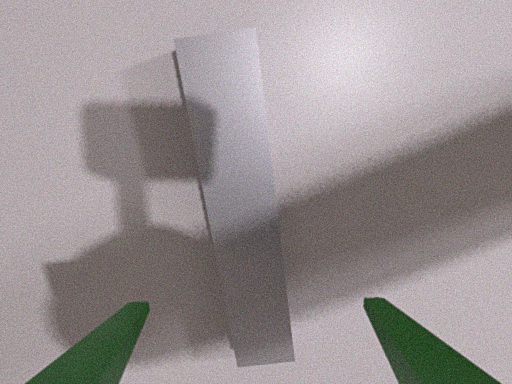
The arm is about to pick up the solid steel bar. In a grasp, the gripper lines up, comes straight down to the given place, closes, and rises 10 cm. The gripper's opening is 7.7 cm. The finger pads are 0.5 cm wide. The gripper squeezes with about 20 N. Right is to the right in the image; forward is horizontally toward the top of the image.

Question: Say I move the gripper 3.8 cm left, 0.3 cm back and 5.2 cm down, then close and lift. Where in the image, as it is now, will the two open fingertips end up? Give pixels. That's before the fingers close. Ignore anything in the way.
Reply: (111, 245) and (257, 243)

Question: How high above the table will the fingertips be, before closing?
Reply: 0.3 cm

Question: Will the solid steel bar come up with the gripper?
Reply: No.
